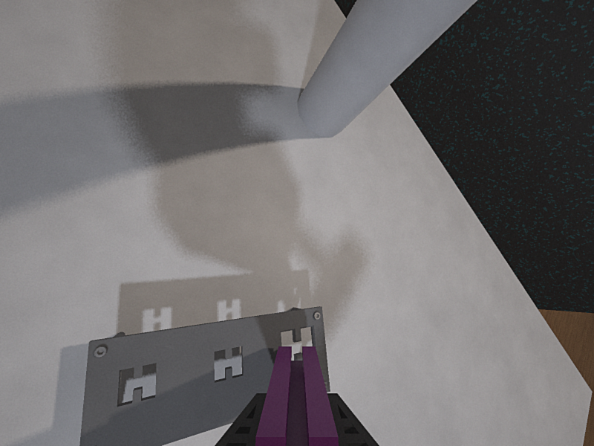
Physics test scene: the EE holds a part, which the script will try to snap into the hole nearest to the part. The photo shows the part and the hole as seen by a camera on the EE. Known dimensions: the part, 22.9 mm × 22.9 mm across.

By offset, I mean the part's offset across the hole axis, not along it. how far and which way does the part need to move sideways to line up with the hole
8.1 mm right
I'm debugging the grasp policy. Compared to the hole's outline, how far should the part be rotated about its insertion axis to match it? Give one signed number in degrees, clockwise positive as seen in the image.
-5°
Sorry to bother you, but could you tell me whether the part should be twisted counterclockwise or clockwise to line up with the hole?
Counterclockwise
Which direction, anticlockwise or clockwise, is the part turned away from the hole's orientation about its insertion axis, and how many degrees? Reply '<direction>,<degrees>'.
clockwise,5
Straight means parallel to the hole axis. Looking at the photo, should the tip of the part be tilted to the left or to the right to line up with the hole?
To the left.
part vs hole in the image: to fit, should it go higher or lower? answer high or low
high
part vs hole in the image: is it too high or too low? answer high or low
low
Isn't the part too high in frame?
No
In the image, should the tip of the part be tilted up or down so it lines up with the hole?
down
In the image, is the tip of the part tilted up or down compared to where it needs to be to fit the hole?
up
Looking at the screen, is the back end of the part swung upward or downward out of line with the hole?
downward
